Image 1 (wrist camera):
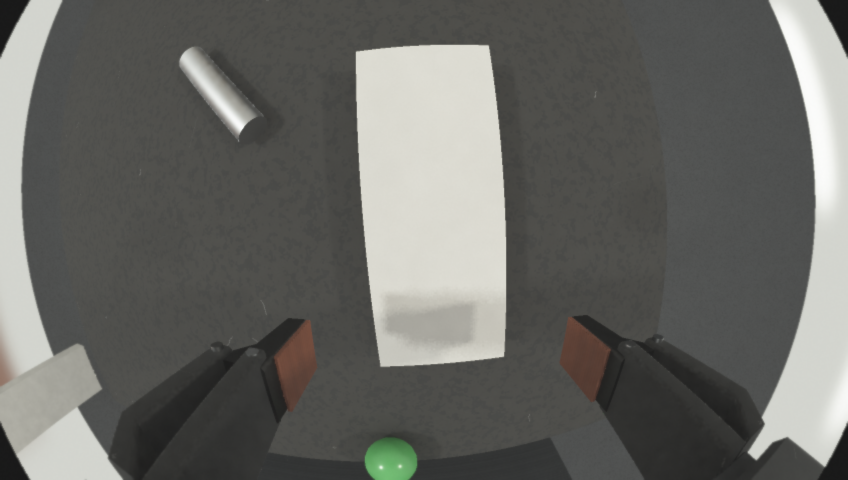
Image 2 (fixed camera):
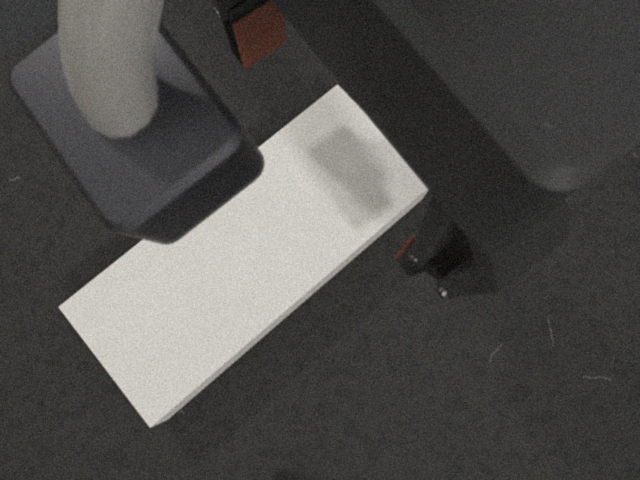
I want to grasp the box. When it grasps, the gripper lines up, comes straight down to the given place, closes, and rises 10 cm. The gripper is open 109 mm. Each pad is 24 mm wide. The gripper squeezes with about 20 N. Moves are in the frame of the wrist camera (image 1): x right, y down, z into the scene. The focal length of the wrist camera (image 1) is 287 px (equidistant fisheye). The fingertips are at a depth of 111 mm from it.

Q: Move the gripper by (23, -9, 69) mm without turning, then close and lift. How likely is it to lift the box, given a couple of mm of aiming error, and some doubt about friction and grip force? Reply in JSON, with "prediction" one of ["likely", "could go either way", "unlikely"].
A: {"prediction": "unlikely"}
